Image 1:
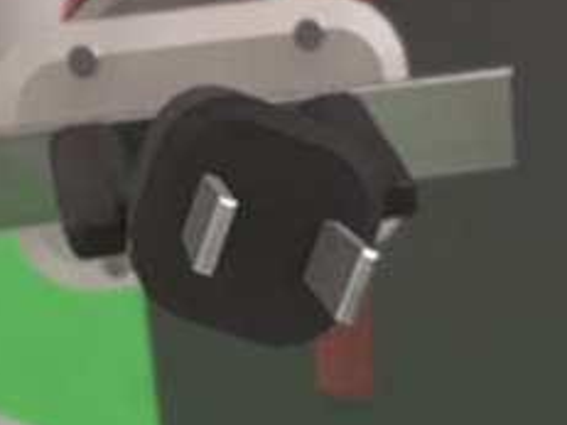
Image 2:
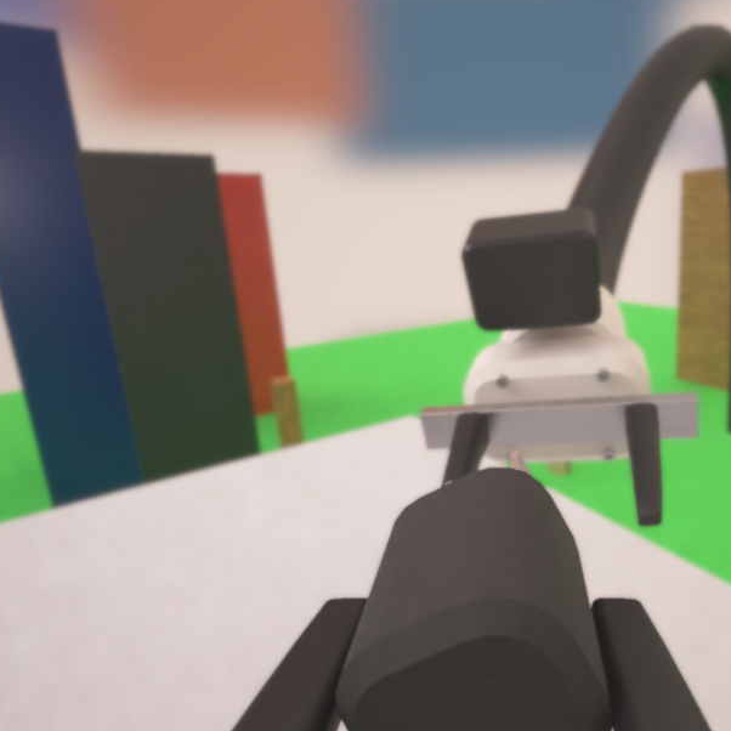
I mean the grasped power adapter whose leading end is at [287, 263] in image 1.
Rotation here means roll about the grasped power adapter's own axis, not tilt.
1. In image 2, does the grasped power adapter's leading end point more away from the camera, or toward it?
Away
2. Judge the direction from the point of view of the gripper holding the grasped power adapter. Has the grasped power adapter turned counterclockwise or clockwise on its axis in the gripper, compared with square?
Counterclockwise
